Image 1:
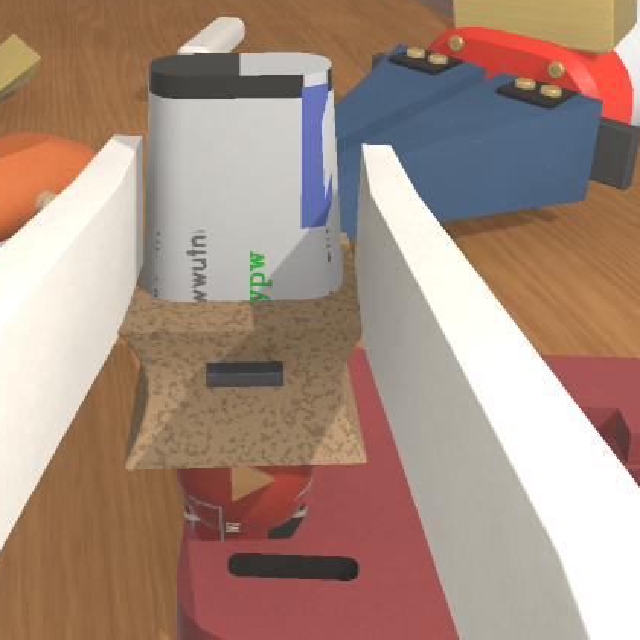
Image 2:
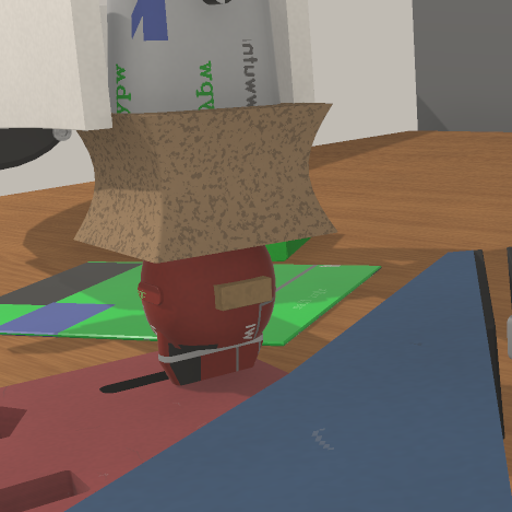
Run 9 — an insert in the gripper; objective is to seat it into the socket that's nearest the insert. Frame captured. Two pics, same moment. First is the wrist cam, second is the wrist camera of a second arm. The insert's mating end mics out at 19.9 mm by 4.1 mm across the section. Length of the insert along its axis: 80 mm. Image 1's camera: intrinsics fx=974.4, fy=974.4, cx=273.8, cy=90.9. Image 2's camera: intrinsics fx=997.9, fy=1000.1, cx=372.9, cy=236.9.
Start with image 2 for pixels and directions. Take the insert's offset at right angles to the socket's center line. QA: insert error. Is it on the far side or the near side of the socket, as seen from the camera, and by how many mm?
Near side, 2.8 mm

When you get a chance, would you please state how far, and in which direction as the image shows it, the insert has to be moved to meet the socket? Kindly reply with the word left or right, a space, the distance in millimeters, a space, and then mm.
left 9.8 mm

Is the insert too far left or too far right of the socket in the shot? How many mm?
Right, 9.8 mm
